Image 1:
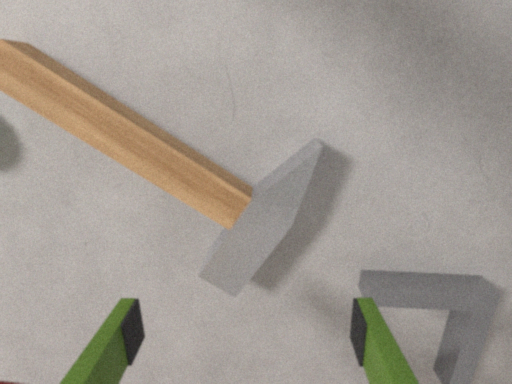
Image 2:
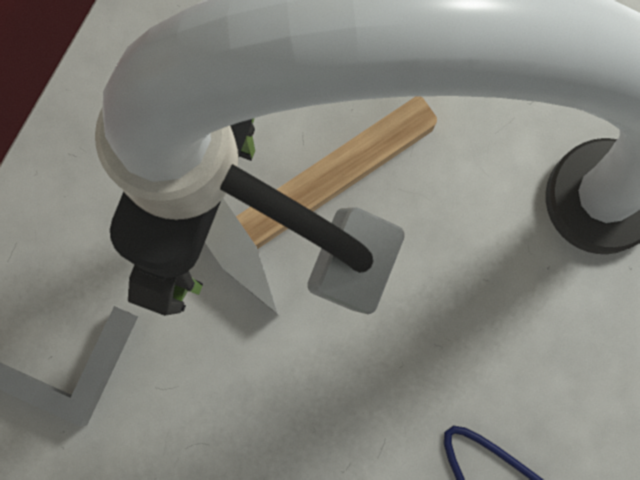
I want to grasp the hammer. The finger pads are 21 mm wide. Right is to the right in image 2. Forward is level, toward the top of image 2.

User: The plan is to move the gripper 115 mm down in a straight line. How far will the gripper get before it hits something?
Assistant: About 105 mm
